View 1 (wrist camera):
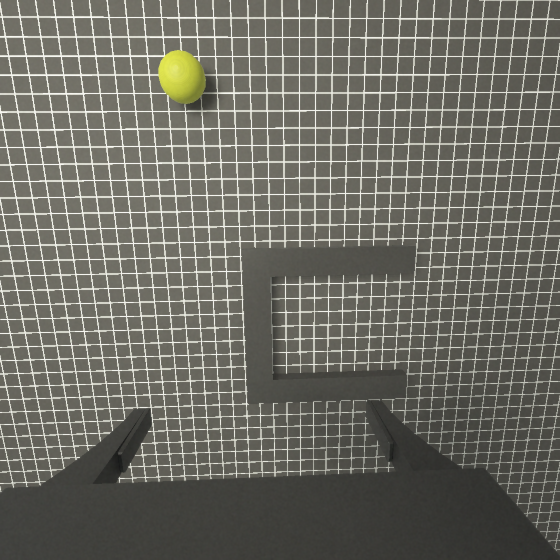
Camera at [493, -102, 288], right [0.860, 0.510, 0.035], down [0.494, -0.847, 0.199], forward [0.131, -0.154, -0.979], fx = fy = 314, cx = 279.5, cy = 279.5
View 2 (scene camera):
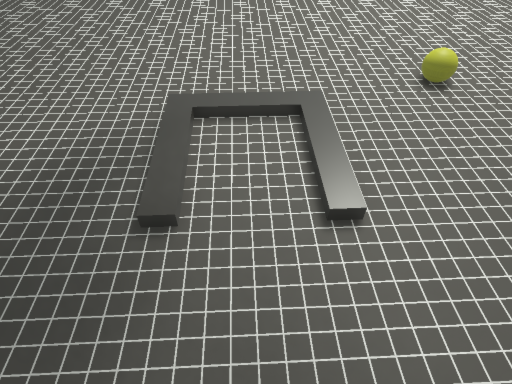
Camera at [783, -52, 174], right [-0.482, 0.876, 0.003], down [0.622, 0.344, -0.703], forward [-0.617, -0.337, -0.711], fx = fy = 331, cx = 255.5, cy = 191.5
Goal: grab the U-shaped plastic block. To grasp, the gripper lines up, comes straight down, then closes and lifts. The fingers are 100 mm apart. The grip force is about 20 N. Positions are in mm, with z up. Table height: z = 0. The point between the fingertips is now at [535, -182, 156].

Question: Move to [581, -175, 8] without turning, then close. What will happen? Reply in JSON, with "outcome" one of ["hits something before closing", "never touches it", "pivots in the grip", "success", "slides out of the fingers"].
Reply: {"outcome": "hits something before closing"}

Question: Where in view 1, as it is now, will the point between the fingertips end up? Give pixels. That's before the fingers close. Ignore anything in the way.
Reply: [310, 332]

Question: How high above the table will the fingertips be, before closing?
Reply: 8 mm
